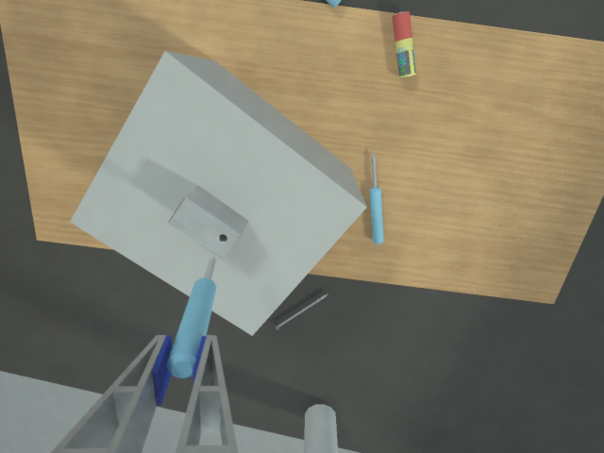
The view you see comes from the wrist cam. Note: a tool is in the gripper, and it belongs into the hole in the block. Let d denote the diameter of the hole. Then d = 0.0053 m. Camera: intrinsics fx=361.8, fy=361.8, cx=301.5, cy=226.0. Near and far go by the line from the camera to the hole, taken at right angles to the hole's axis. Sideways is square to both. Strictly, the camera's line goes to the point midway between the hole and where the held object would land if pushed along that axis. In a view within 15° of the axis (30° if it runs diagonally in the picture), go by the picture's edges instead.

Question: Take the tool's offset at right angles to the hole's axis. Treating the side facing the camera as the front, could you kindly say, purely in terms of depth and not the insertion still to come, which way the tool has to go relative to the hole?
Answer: Toward the front
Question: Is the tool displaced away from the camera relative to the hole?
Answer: Yes
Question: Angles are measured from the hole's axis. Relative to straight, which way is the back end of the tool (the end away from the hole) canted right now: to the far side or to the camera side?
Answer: Camera side
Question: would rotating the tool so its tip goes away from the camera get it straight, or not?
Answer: no
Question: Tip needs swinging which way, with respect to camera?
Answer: Toward the camera.
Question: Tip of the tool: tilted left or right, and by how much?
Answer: Left by 6.0°
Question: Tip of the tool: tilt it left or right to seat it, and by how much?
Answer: Right by 6.0°
